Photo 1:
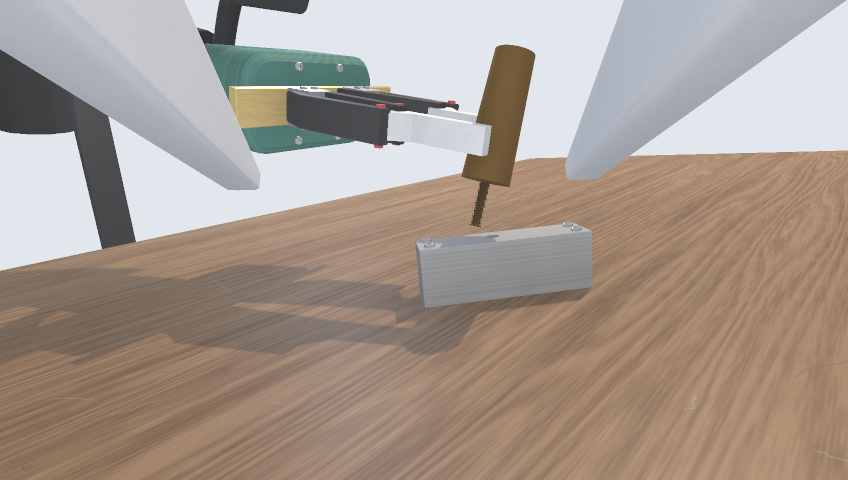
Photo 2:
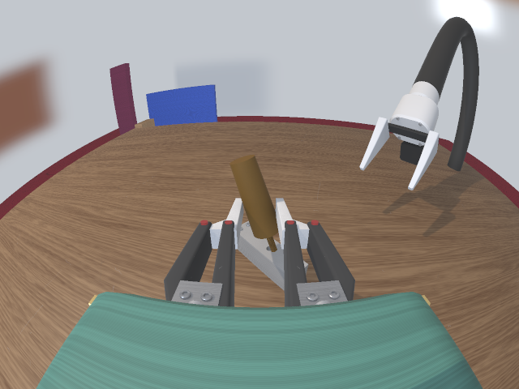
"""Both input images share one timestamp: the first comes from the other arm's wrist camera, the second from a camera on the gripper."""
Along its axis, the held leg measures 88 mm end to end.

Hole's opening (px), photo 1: [492, 236]
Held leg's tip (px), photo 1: [475, 226]
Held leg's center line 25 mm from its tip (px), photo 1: [486, 177]
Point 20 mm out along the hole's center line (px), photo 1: [490, 197]
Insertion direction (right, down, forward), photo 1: [0.09, 0.97, 0.22]
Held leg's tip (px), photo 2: [274, 250]
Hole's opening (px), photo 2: [269, 248]
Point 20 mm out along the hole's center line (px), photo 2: [270, 233]
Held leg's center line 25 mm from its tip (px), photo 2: [266, 228]
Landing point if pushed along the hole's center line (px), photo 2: [273, 254]
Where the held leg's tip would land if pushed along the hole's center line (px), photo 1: [475, 237]
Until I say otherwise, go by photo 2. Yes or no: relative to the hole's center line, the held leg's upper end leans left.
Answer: Yes
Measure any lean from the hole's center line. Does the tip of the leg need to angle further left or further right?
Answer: Further left
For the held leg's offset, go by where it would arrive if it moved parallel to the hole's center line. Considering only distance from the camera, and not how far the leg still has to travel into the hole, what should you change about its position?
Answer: Move it farther from the camera
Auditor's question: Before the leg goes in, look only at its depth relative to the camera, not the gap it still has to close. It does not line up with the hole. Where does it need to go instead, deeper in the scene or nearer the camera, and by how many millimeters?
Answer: Deeper in the scene, 7 mm
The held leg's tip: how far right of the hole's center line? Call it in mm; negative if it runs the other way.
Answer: 4
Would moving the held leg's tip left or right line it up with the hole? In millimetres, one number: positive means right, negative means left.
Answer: -4
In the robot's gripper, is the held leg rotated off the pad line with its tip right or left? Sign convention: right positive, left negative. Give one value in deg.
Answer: 17.6
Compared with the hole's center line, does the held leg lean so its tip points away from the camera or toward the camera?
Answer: Toward
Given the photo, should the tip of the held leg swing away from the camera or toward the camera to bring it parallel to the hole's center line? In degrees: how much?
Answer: 8.8 degrees away
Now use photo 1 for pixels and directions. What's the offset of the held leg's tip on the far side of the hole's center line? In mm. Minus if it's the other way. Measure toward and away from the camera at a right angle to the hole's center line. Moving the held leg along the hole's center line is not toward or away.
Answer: 0
